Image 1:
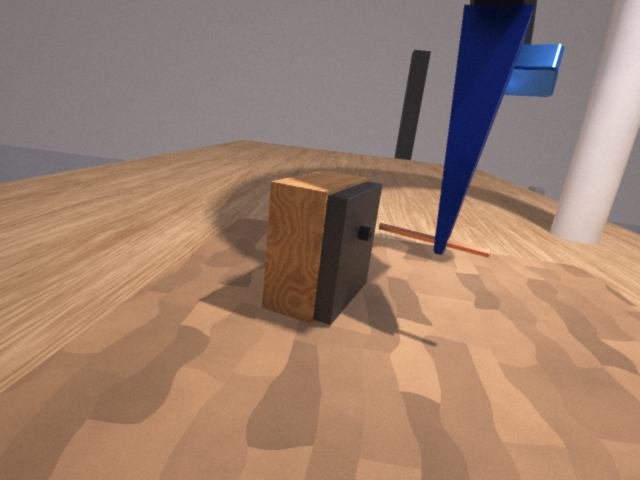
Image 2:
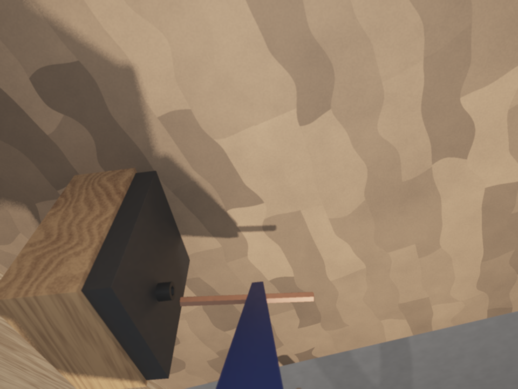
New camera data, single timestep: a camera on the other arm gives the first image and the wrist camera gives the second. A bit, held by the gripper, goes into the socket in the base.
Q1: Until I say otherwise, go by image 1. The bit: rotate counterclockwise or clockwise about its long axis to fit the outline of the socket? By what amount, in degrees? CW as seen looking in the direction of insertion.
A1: Hard to tell from this view: somewhere between 0° and 31° counterclockwise. I'd look again from closer, or from another side.

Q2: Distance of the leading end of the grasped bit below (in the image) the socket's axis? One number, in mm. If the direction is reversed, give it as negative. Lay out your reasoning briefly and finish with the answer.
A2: Tip at (379, 226), socket at (370, 234)
Gap along the axis ≈ 4.5 mm
Pushed straight in, it lands at (372, 224)
Its miss has a component of 10.4 px up in the image
Scale that way ≈ 1.81 px/mm
Offset = 10.4 / 1.81 = 5.7 mm
=> -5.7

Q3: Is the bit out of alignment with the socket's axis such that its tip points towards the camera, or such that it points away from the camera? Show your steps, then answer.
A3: If it were straight, the bit would be seen about 78° from end-on
It's seen about 72° from end-on
Its back end leans 78 - 72 = 6° towards the camera, so its tip points away from the camera
=> Away

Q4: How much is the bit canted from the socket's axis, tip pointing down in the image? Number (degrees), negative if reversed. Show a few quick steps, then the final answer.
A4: Tip at (379, 226)
50 mm back along its center line: (475, 250)
If it were straight, that would be at (476, 247)
The difference has a component of 3.5 px down in the image
At about 2.02 px/mm, that's 3.5 / 2.02 = 1.7 mm
Its back end leans asin(1.7 / 50) = 2° that way, so its tip points up in the image
=> -2

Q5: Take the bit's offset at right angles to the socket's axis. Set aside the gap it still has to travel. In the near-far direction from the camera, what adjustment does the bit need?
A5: Move it farther from the camera.

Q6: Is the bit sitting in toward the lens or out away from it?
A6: in
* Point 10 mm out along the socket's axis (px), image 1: (387, 238)
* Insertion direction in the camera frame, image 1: [-0.91, -0.22, 0.35]
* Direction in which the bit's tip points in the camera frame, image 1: [-0.86, -0.25, 0.44]
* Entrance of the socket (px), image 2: (172, 290)
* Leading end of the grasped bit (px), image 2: (180, 301)
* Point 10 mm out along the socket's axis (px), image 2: (194, 288)
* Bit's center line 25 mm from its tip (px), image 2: (238, 299)
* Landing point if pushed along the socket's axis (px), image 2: (170, 302)
